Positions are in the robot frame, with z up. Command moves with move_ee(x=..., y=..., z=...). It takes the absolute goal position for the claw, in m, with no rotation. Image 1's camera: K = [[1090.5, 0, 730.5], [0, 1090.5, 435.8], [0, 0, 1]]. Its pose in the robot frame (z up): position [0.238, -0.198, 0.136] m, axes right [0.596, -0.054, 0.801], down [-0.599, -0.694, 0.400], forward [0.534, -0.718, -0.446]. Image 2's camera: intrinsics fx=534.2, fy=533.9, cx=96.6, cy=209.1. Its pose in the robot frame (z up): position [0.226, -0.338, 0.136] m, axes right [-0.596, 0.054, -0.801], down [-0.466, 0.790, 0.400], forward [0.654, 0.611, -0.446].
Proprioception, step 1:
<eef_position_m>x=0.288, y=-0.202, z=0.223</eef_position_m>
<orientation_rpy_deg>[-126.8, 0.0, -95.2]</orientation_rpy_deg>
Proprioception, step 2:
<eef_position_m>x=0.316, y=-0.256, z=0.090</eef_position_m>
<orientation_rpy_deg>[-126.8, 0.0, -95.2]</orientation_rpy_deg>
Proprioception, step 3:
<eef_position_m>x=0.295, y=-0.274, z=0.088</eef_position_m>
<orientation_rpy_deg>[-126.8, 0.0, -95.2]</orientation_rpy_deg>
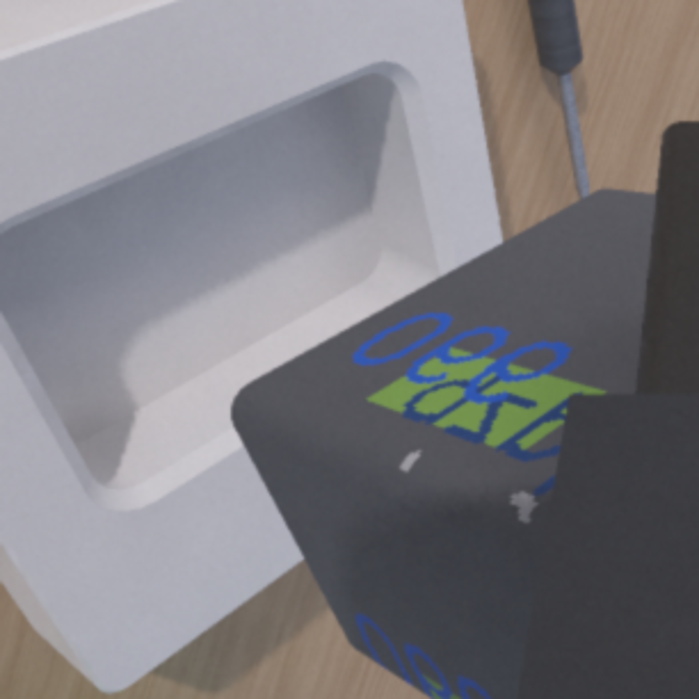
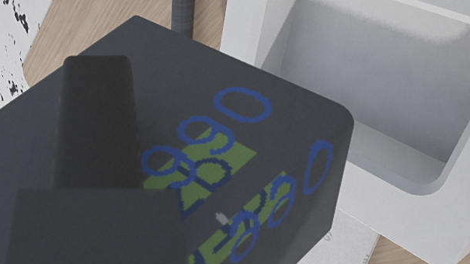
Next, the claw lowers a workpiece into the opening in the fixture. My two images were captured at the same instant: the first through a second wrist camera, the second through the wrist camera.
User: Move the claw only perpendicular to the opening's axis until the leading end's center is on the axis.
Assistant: move_ee(x=0.294, y=-0.272, z=0.088)
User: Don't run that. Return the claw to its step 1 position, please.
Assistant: move_ee(x=0.288, y=-0.202, z=0.223)
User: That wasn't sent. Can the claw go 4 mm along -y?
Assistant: move_ee(x=0.295, y=-0.278, z=0.088)
